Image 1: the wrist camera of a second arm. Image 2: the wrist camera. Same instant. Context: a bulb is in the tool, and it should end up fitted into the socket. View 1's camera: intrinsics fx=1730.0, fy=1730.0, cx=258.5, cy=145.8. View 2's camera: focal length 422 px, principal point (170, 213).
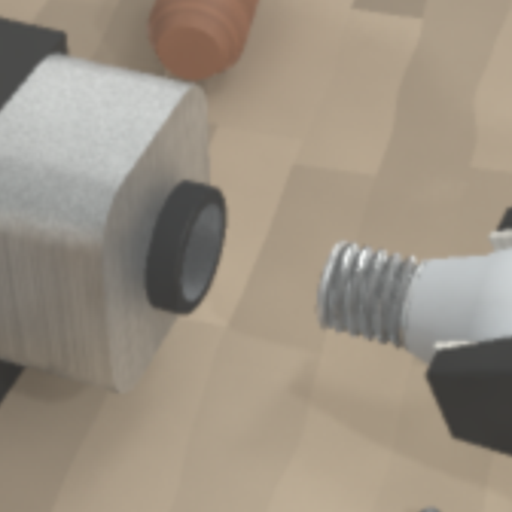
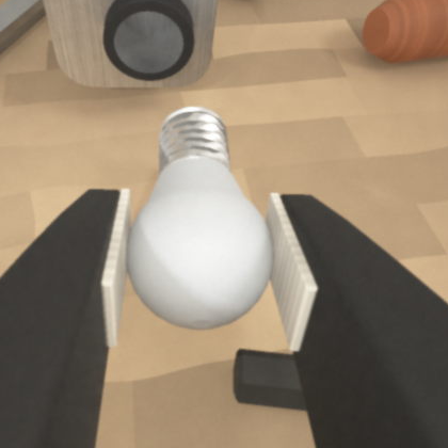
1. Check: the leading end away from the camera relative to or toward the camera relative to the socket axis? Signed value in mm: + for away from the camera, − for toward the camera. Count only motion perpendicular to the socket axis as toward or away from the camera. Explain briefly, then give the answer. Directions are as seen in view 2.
View 2: leading end at (192, 130), socket at (148, 44)
View 1: leading end at (331, 283), socket at (202, 251)
Let g be the gap along the axis, d the offset away from view 2's camera, and s the offset to the right in view 2
s ≈ 10.5 mm
In view 2 it looks 19.7 mm out along the axis: 0.56 g + 0.83 d - 0.07 s = 19.7
In view 1 it looks 24.0 mm out along the axis: 0.95 g + 0.23 d + 0.21 s = 24.0
Solving: g = 20.3 mm, d = 10.9 mm
So: 10.9
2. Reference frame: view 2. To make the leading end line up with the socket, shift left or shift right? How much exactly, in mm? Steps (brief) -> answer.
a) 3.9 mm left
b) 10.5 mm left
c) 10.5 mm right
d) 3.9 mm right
Leading end at (192, 130), socket at (148, 44)
Gap along the axis ≈ 20.2 mm
Pushed straight in, it lands at (189, 78)
Its miss has a component of 39.3 px right
Scale that way ≈ 3.75 px/mm
Offset = 39.3 / 3.75 = 10.5 mm
So: b
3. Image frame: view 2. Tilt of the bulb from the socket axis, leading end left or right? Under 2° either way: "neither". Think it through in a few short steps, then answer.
Leading end at (192, 130)
50 mm back along its center line: (202, 324)
If it were straight, that would be at (205, 326)
The difference has a component of 3.7 px left
At about 5.5 px/mm, that's 3.7 / 5.5 = 0.7 mm
Its back end leans asin(0.7 / 50) = 1° that way, so its leading end points right
So: neither
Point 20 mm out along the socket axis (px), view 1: (308, 279)
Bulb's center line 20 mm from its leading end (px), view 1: (437, 310)
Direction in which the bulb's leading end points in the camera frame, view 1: [-0.92, -0.21, 0.32]
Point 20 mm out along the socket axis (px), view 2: (147, 96)
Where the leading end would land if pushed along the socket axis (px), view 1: (227, 256)
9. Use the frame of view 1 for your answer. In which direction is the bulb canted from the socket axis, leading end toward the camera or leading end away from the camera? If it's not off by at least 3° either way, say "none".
none
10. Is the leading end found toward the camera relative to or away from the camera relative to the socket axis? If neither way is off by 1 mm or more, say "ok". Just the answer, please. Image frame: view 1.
Away
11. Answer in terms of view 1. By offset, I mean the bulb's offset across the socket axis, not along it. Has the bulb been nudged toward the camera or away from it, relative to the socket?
Away from it
